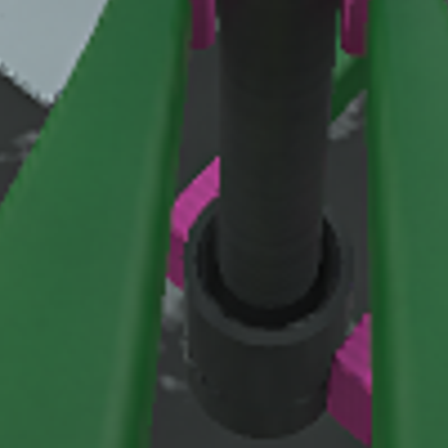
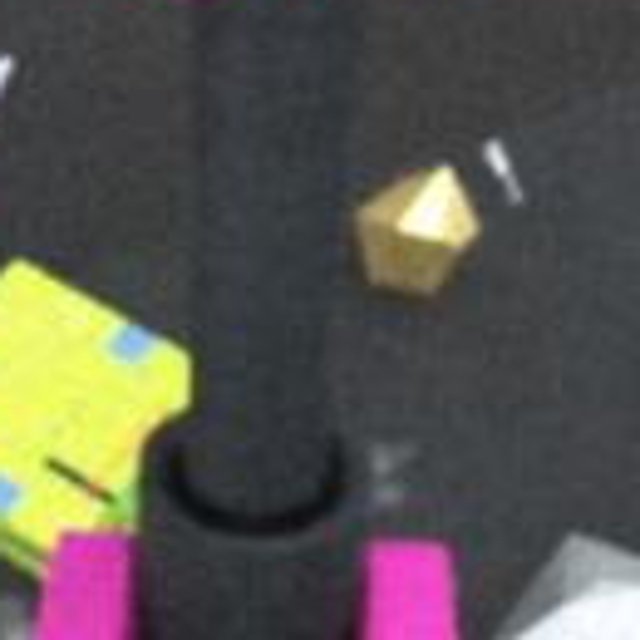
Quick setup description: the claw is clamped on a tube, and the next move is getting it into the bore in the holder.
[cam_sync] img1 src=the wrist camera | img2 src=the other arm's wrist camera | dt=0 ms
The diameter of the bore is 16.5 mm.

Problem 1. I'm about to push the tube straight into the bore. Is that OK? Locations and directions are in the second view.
Yes. It's lined up and straight, so guide it straight in.
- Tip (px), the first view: [268, 257]
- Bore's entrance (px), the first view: [268, 258]
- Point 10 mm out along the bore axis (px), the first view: [270, 213]
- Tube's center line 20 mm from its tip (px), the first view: [272, 163]
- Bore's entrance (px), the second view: [255, 467]
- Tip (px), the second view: [255, 465]
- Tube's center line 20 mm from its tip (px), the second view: [265, 282]
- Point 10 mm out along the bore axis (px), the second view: [259, 379]
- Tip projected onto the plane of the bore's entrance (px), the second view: [255, 467]
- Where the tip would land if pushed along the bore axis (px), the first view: [268, 258]
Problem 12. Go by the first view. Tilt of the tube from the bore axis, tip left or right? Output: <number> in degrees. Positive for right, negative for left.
0
